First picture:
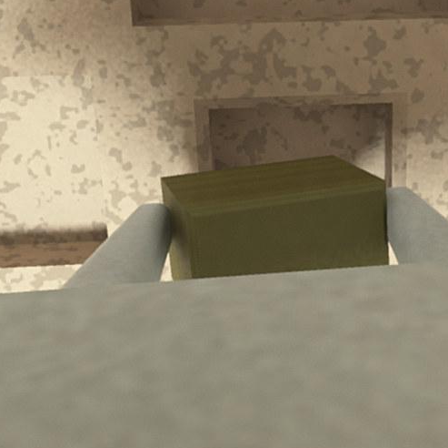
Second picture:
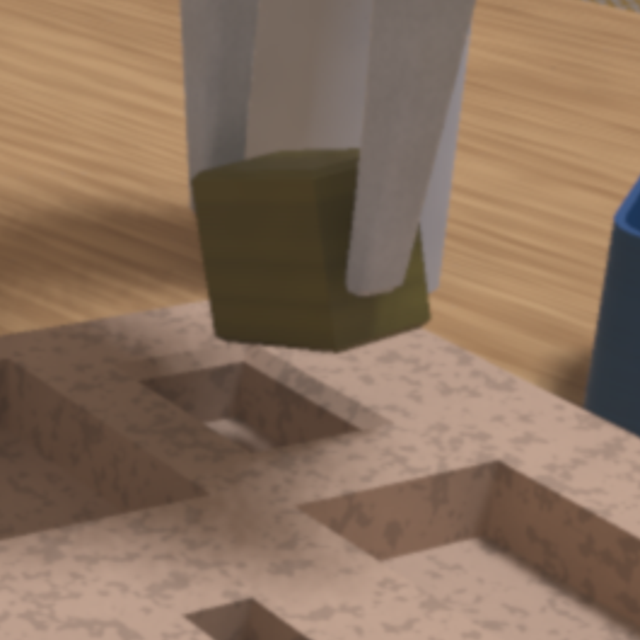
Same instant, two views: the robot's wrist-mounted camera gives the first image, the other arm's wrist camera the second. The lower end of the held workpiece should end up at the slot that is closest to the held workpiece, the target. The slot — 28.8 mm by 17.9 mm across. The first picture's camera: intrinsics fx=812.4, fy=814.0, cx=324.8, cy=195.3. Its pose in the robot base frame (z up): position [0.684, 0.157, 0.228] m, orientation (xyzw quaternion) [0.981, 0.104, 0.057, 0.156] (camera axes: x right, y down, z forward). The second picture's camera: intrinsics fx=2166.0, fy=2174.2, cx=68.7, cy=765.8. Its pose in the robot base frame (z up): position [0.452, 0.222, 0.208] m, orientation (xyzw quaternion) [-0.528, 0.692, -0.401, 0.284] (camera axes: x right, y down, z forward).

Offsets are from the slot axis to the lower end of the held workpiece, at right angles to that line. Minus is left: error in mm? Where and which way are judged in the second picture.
8 mm
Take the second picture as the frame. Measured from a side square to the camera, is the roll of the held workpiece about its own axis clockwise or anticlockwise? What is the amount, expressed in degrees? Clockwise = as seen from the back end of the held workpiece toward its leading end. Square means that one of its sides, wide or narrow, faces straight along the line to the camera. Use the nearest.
36 degrees anticlockwise
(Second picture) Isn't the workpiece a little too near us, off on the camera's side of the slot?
Yes
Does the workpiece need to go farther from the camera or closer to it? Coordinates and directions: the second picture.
Farther from the camera, by 4 mm.
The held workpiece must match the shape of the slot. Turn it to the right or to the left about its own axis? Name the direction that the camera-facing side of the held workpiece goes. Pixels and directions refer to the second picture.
left
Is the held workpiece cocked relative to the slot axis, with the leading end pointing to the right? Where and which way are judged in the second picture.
yes
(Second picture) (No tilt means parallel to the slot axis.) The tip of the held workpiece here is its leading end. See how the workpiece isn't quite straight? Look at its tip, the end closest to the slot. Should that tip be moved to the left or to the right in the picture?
Left
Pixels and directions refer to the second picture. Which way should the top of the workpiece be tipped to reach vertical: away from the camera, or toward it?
toward
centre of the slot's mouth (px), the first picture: (303, 164)
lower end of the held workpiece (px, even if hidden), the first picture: (252, 213)
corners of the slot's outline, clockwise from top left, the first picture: (207, 111), (394, 105), (393, 213), (214, 221)
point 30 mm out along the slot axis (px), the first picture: (316, 233)
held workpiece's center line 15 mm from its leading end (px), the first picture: (280, 239)
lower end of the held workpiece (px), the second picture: (320, 335)
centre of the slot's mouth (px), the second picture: (249, 393)
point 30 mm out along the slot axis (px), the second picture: (268, 159)
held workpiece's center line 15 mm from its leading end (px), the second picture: (304, 213)
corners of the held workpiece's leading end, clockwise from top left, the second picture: (225, 342), (305, 318), (421, 328), (338, 353)
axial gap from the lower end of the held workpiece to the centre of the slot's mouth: 10 mm
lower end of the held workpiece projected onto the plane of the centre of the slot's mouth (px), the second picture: (313, 409)
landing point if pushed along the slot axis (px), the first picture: (252, 192)
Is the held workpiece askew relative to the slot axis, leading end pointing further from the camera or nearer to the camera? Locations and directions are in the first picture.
further
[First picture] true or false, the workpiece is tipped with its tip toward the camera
false
